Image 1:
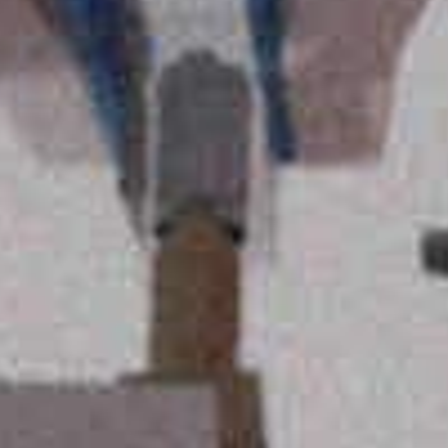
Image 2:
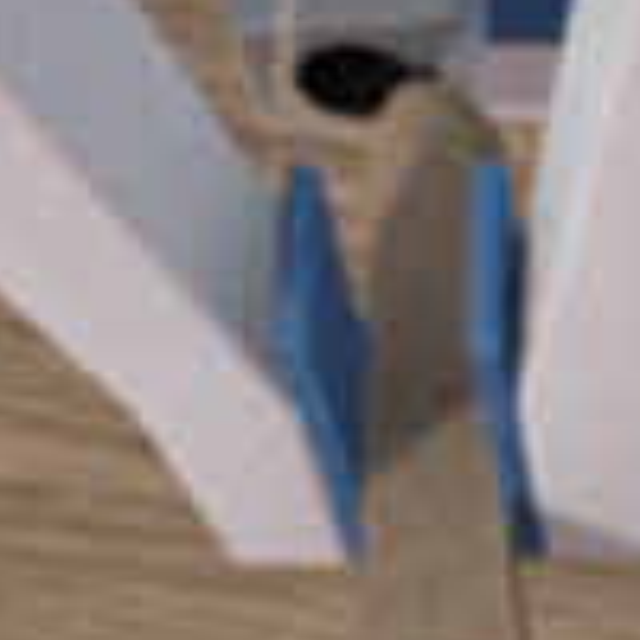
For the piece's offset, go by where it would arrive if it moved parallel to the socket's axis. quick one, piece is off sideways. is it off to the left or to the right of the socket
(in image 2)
to the right
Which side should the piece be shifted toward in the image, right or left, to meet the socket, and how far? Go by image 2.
Left, 4 mm
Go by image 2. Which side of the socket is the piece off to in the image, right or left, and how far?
Right, 4 mm
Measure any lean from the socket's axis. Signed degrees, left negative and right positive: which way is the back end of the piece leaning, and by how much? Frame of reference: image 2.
+4°
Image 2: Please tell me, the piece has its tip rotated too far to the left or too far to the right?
Too far to the left.
